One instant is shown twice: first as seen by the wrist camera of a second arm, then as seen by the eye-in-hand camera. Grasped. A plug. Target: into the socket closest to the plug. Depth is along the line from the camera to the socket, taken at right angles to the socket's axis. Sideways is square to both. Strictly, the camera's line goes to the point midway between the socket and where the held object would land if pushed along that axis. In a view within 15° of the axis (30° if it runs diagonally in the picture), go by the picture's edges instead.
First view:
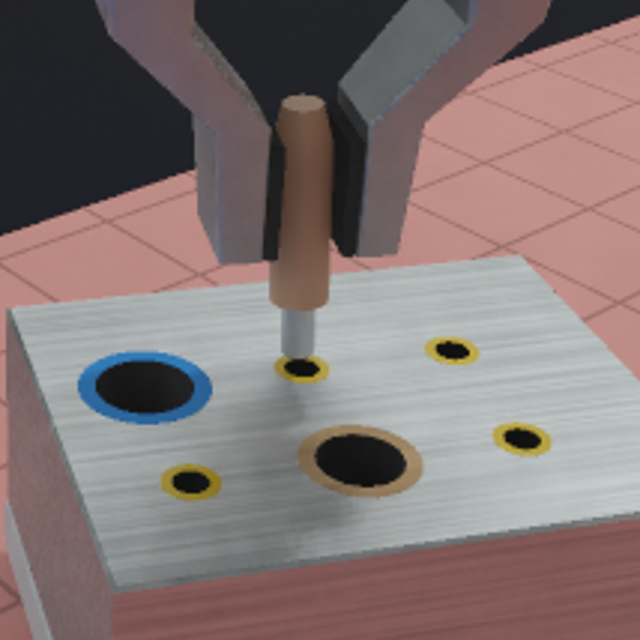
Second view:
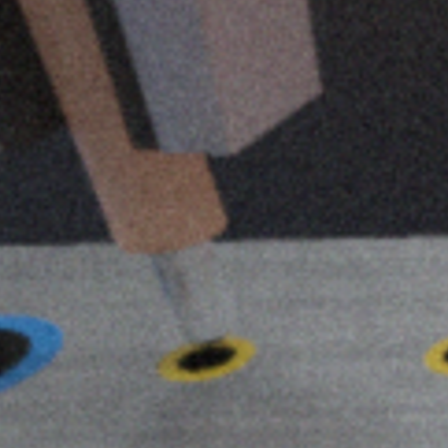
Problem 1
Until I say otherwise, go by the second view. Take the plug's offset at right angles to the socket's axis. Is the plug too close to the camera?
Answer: No.

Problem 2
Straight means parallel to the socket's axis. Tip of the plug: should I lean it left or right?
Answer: Left.

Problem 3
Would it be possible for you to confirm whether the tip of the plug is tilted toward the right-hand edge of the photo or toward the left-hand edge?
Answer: It is tilted toward the right-hand edge.

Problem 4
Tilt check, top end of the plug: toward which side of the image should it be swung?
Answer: Right

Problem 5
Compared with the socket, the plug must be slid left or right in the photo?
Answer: Left

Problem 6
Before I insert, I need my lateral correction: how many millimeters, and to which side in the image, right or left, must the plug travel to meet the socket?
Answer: 1.1 mm, left
